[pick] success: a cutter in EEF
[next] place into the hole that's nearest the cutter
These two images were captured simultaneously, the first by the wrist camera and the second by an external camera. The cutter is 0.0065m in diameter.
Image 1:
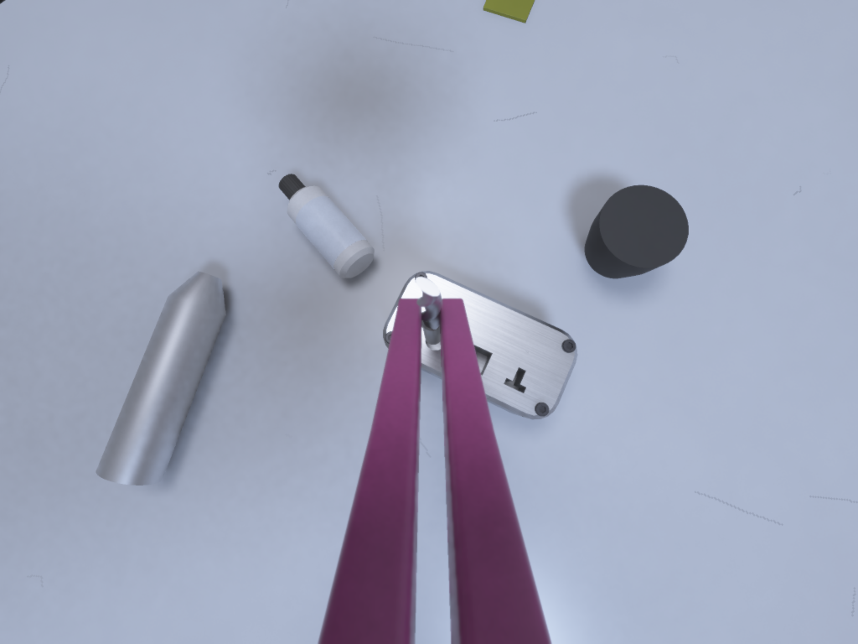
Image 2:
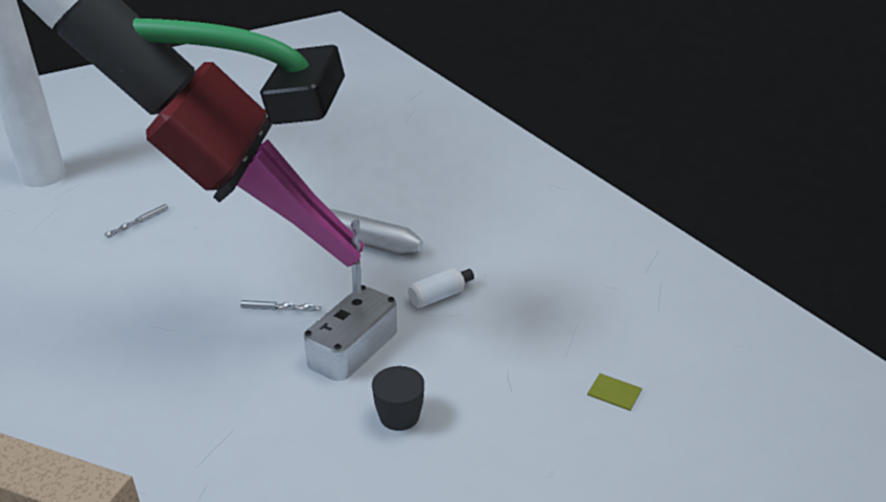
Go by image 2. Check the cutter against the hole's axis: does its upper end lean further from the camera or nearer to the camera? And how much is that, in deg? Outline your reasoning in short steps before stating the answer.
If it were straight, the cutter would be seen about 53° from end-on
It's seen about 52° from end-on
Its upper end leans 53 - 52 = 1° nearer to the camera, so its bottom points further from the camera
Answer: Nearer, 1 degree

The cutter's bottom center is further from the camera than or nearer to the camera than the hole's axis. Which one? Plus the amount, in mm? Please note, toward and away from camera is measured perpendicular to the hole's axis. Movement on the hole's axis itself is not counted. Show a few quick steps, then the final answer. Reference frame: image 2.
Bottom at [356, 292], hole at [357, 302]
Gap along the axis ≈ 8.4 mm
Pushed straight in, it lands at [357, 301]
Its miss has a component of 0.5 px further from the camera
Scale that way ≈ 0.83 px/mm
Offset = 0.5 / 0.83 = 0.6 mm
Answer: Further, 0.6 mm

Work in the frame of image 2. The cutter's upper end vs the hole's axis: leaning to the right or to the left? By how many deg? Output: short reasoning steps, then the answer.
Bottom at [356, 292]
50 mm back along its center line: [355, 237]
If it were straight, that would be at [352, 236]
The difference has a component of 2.8 px to the right
At about 1.42 px/mm, that's 2.8 / 1.42 = 2.0 mm
Its upper end leans asin(2.0 / 50) = 2° that way, so its bottom points to the left
Answer: Right, 2 degrees
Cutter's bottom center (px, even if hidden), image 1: [433, 336]
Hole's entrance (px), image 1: [435, 339]
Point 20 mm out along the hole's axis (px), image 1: [434, 332]
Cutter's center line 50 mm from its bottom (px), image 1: [429, 302]
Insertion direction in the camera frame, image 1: [0.03, 0.17, 0.98]
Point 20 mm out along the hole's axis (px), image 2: [355, 280]
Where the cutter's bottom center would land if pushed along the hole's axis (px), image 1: [433, 339]
